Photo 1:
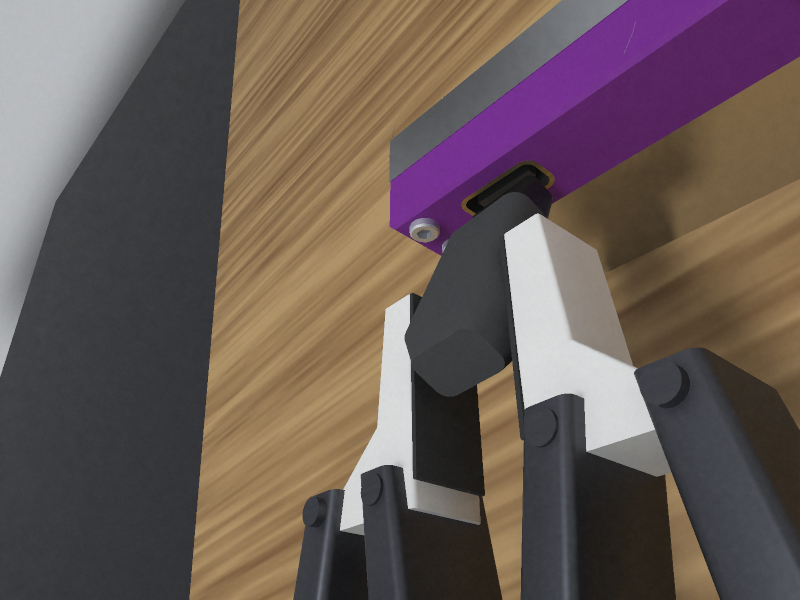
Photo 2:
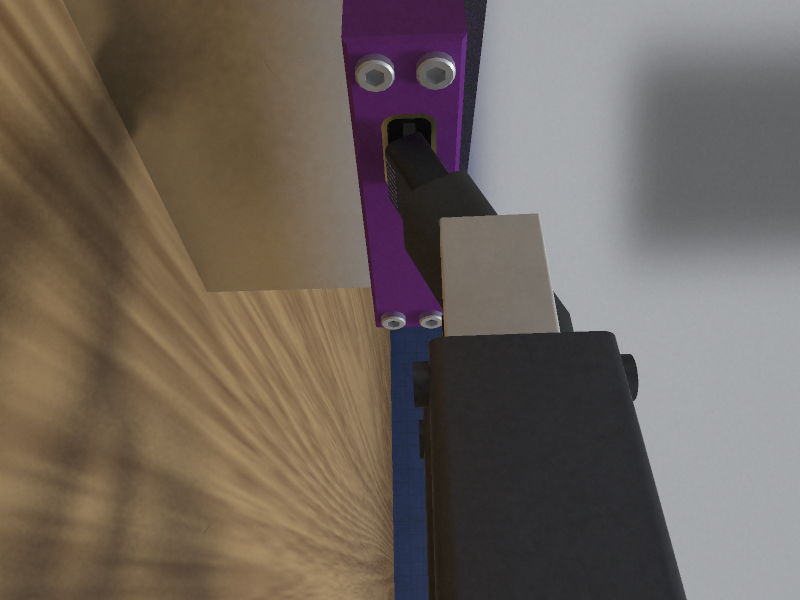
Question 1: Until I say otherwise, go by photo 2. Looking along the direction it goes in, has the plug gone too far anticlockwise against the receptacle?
Yes
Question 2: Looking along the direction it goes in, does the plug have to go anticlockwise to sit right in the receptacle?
No
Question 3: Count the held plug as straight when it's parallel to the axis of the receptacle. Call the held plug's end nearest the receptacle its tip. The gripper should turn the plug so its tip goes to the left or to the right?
So the tip goes to the right.
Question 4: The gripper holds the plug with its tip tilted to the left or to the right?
The tip is tilted to the left.
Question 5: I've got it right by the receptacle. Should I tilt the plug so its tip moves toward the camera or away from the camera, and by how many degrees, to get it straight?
Tip away from the camera, 4°
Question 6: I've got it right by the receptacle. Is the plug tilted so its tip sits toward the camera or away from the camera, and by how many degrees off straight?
Tip toward the camera, 4°
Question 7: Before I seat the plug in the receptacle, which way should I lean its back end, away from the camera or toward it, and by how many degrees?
Toward the camera, by 4 degrees.
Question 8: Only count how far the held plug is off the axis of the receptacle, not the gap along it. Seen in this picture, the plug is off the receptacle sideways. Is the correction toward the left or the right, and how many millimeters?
Toward the right, 1.0 mm
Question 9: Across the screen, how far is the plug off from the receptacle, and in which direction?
1.0 mm to the left
